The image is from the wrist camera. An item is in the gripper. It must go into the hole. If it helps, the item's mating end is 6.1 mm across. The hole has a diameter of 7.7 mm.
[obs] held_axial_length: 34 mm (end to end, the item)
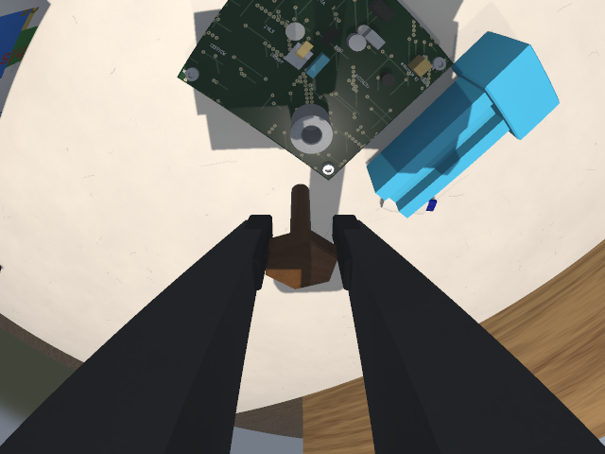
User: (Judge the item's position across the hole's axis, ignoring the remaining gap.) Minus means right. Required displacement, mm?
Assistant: -5 mm
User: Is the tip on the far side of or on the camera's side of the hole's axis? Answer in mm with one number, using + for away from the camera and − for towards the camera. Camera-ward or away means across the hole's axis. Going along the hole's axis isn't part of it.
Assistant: 10
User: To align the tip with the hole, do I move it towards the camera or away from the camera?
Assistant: towards
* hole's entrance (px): (311, 135)
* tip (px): (300, 191)
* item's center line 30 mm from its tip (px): (300, 257)
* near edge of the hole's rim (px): (311, 126)
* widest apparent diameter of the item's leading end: 18 px
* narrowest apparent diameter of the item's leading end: 15 px
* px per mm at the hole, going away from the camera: 2.3
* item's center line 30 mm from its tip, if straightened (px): (300, 256)
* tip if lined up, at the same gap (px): (313, 166)
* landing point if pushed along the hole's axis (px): (300, 156)
